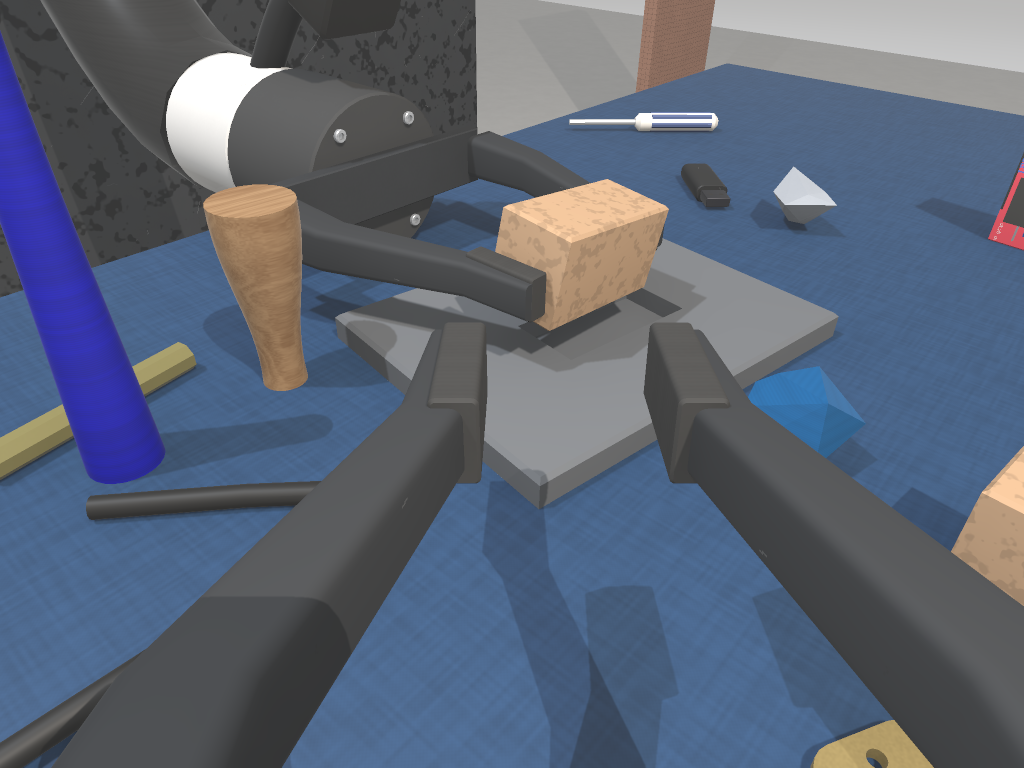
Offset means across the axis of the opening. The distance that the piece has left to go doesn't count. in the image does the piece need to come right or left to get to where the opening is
right

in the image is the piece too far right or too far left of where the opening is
too far left

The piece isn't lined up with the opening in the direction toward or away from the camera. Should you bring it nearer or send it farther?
Farther

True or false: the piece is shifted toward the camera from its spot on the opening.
True

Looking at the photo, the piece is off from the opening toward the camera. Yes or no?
Yes

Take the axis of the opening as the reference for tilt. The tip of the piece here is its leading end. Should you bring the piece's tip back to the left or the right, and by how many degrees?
The right, 9°

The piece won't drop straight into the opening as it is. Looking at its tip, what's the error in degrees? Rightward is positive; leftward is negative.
-9°

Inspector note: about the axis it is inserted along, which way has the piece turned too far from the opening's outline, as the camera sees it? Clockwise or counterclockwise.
counterclockwise

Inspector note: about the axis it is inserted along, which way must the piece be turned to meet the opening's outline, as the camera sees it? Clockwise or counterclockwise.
clockwise

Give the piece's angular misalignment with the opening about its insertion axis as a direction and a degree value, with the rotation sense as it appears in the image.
anticlockwise 9 deg
